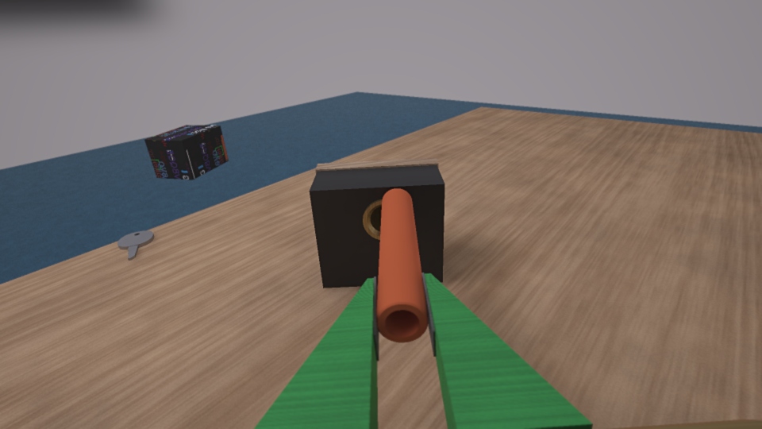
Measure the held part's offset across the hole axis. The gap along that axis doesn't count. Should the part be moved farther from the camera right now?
Yes

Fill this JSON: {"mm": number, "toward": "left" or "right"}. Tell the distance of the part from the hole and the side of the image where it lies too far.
{"mm": 7.2, "toward": "right"}

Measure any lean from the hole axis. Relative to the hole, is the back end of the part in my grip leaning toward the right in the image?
No
